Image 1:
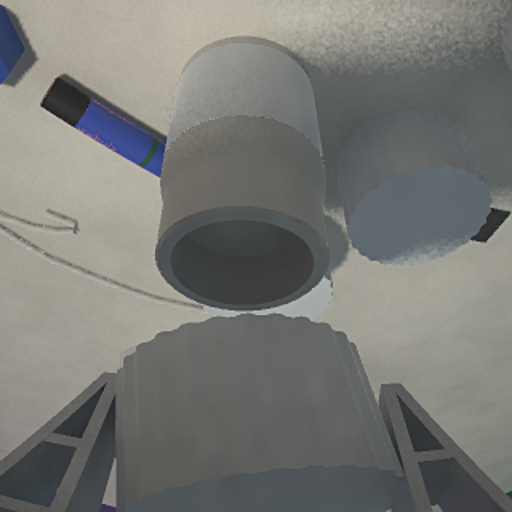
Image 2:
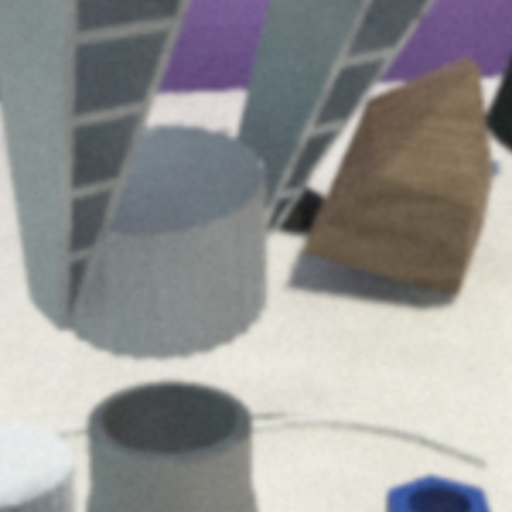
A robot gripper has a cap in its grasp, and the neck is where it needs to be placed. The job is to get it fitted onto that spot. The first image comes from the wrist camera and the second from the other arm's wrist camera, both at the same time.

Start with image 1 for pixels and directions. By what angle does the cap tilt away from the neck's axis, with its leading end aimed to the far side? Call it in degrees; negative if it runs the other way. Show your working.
Leading end at (240, 383)
20 mm back along its center line: (257, 478)
If it were straight, that would be at (239, 483)
The difference has a component of 3.0 px to the near side
At about 1.68 px/mm, that's 3.0 / 1.68 = 1.8 mm
Its rear end leans asin(1.8 / 20) = 5° that way, so its leading end points to the far side
Final answer: 5
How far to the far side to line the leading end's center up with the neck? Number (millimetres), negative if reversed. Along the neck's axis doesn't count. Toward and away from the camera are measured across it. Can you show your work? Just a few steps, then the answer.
Image 1: leading end at (240, 383), neck at (242, 266)
Image 2: leading end at (163, 298), neck at (169, 418)
Let g be the gap along the axis, d the offset away from image 1's camera, and s the offset to the right in image 1
s ≈ -0.2 mm
In image 1 it looks 22.5 mm out along the axis: 0.79 g + 0.62 d = 22.5
In image 2 it looks -0.7 mm across the axis (right is positive): -0.65 d - 0.76 s = -0.7
Solving: g = 27.5 mm, d = 1.3 mm
Final answer: -1.3
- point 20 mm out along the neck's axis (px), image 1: (241, 346)
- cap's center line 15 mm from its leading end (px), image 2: (158, 234)
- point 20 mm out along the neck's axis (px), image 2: (167, 334)
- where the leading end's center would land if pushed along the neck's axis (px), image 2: (166, 415)
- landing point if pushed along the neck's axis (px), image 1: (241, 270)
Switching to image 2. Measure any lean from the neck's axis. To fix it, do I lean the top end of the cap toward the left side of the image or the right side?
Right side
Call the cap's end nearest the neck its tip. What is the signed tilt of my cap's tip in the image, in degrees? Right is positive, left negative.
3°
